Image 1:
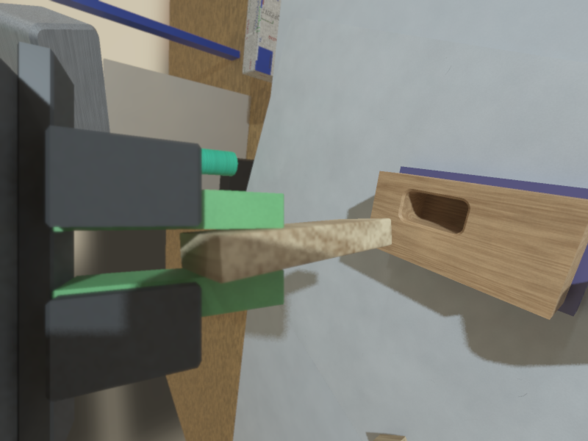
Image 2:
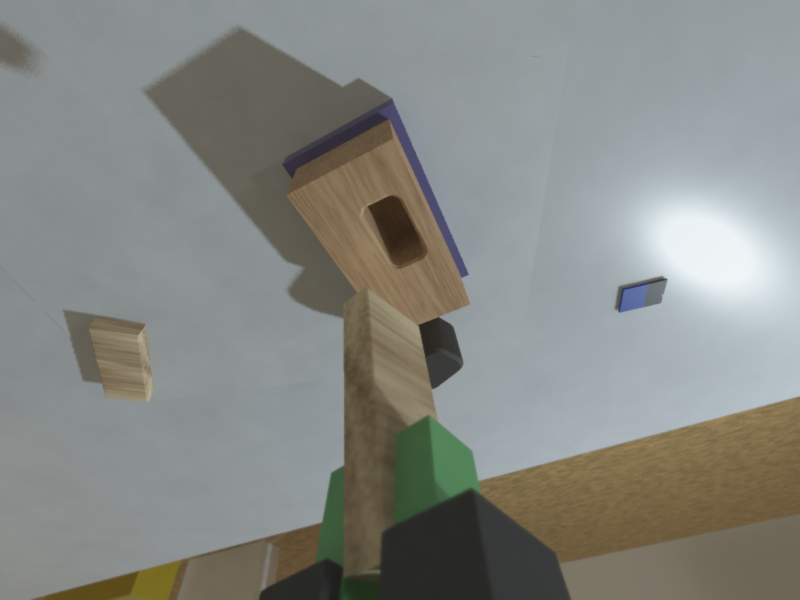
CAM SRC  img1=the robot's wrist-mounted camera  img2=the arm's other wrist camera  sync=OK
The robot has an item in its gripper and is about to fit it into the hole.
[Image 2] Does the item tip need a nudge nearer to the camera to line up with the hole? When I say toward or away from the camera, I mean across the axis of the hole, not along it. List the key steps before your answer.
Image 2: tip at [382, 316], hole at [395, 234]
Image 1: tip at [362, 231], hole at [430, 211]
Let g be the gap along the axis, d the offset away from image 2's camera, and s the offset to the right in image 2
s ≈ -8.7 mm
In image 2 it looks 29.3 mm out along the axis: 0.5 g + 0.87 d + 0.04 s = 29.3
In image 1 it looks 29.4 mm out along the axis: 0.44 g - 0.7 d - 0.56 s = 29.4
Solving: g = 57.4 mm, d = 1.1 mm
Answer: Yes
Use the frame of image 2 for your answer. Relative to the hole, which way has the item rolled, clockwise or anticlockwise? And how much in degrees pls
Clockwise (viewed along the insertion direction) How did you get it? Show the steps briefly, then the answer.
Across its tip, its midline runs from [371, 324] to [394, 308]
Matched to the hole, that would run from [369, 322] to [397, 310]
So it's rolled about 15° anticlockwise
Answer: 15 degrees anticlockwise
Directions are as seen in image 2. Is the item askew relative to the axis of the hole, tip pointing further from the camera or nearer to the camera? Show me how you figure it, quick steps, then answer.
If it were straight, the item would be seen about 42° from end-on
It's seen about 45° from end-on
Its tail end leans 45 - 42 = 3° further from the camera, so its tip points nearer to the camera
Answer: Nearer
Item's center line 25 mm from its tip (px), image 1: [326, 236]
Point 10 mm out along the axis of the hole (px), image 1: [421, 211]
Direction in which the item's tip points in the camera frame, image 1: [0.76, -0.06, 0.65]
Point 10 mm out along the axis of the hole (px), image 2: [396, 244]
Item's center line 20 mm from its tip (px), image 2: [387, 358]
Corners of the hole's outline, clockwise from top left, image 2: [359, 211], [396, 193], [427, 254], [394, 269]
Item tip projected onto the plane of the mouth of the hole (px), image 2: [377, 238]
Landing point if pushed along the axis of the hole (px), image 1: [423, 224]
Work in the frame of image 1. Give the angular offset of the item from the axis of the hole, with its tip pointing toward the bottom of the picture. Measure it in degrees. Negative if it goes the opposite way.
-1
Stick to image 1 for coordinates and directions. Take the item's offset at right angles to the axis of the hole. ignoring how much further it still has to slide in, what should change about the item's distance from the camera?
make it closer
